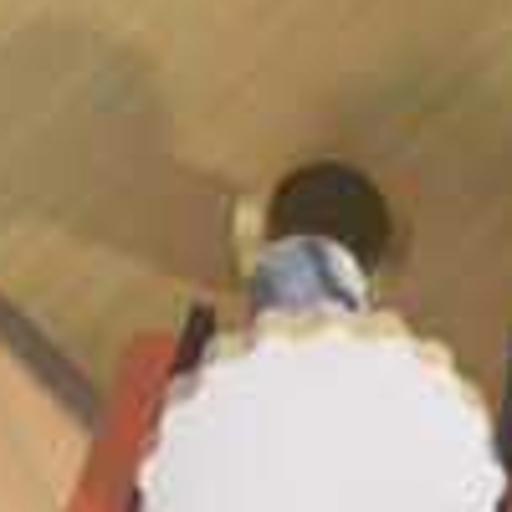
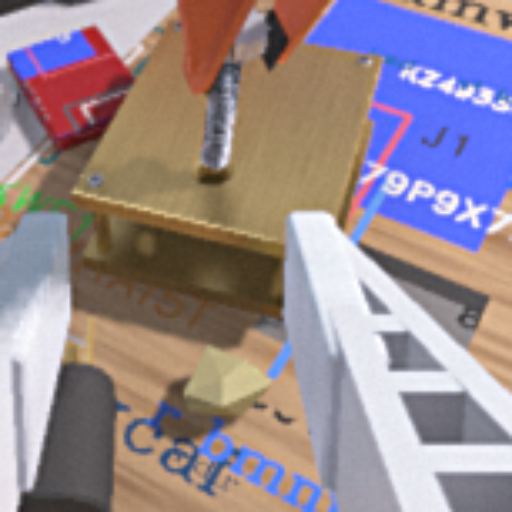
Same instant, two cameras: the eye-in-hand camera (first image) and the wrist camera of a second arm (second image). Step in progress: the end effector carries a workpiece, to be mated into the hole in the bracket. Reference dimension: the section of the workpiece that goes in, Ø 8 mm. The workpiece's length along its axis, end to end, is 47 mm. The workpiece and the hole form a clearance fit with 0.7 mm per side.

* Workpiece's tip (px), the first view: (304, 288)
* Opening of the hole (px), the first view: (323, 230)
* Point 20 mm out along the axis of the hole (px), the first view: (290, 302)
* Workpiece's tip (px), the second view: (214, 160)
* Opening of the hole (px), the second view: (212, 170)
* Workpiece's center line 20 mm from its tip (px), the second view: (221, 105)
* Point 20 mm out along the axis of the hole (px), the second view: (211, 120)
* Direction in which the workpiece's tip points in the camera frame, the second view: [-0.08, 0.78, 0.62]
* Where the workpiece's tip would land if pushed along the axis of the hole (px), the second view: (214, 176)
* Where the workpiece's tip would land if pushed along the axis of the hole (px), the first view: (315, 265)
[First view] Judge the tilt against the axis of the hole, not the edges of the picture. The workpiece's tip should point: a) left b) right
b
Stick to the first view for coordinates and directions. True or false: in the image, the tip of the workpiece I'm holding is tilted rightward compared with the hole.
False
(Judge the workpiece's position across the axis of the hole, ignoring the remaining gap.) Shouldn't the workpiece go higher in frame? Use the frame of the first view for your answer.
Yes
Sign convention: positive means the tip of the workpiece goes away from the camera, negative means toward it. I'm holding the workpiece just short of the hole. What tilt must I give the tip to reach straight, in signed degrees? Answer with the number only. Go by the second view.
3.8
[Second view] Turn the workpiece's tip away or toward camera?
away
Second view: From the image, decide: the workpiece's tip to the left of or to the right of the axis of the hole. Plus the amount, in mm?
0.6 mm right
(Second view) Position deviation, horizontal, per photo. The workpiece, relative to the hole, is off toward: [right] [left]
Right
